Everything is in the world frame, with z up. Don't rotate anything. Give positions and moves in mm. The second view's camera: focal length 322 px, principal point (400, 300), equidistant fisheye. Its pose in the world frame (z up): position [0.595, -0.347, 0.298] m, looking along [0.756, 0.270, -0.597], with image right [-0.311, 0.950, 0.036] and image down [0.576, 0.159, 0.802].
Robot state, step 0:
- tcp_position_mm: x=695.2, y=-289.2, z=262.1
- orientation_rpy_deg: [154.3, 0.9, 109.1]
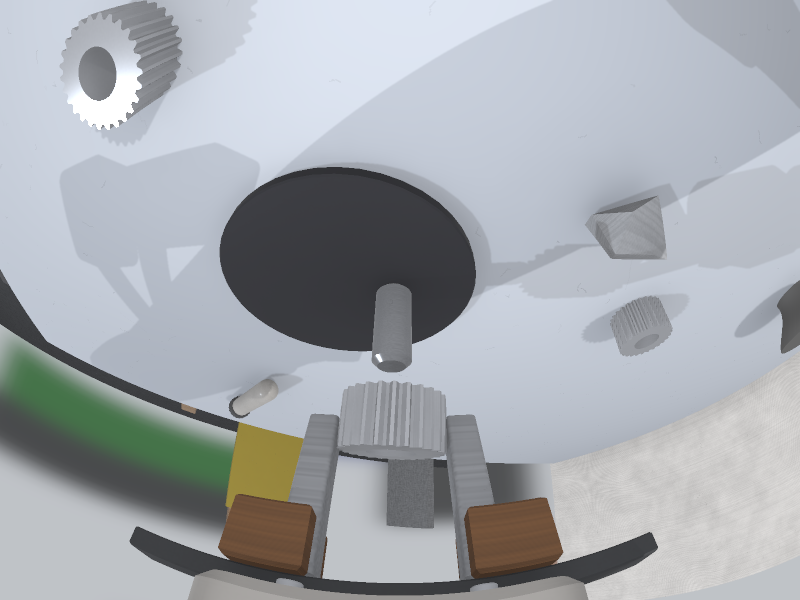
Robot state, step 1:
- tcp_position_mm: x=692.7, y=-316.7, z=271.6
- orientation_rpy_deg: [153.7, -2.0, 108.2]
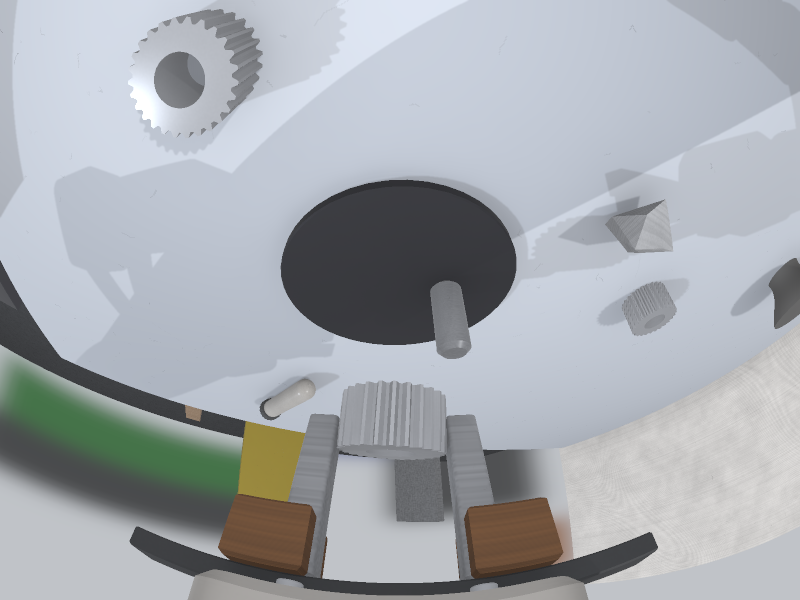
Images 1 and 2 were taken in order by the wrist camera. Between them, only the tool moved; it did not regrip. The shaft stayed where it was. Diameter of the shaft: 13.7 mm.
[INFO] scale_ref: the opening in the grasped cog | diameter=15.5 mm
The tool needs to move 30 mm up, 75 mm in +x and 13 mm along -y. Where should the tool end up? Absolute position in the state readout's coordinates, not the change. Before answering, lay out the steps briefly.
Now at x=692.7, y=-316.7, z=271.6
Move by x=75.0, y=-13.0, z=30.0
x: 692.7 + 75.0 = 767.7
y: -316.7 - 13.0 = -329.7
z: 271.6 + 30.0 = 301.6
Final answer: x=767.7, y=-329.7, z=301.6
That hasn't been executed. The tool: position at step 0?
x=695.2, y=-289.2, z=262.1
